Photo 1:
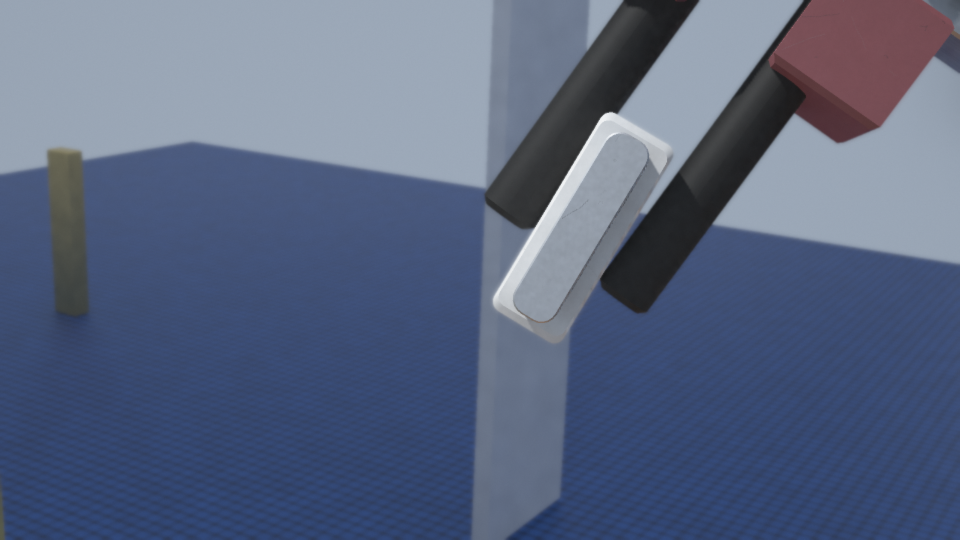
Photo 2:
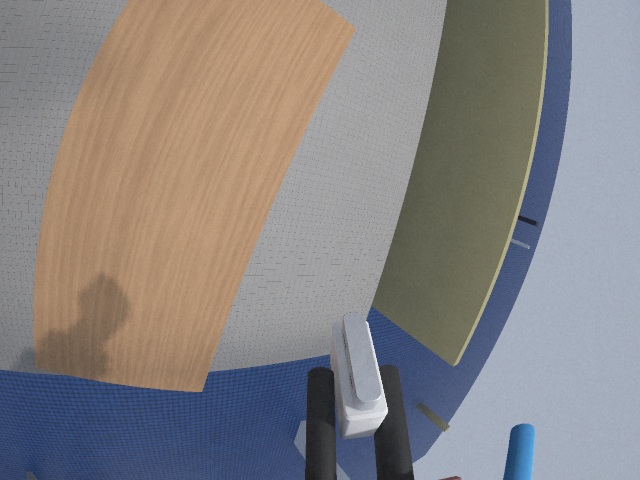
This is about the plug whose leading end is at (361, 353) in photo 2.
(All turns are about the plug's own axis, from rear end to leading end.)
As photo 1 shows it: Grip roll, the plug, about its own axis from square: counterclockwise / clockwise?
counterclockwise
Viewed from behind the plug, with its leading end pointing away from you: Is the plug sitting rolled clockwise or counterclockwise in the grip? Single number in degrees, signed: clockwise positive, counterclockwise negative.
5
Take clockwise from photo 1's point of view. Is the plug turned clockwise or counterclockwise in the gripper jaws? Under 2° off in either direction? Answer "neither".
counterclockwise
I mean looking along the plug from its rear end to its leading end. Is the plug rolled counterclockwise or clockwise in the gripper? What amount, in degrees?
5° clockwise
